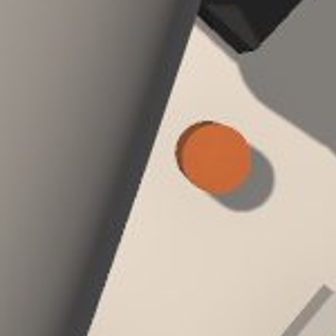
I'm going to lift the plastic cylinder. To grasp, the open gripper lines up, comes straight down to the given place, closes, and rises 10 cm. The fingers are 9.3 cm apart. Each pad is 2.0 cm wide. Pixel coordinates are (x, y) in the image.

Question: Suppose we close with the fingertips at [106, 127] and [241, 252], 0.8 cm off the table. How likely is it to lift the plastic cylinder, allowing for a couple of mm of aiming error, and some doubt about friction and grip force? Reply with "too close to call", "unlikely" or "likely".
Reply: unlikely
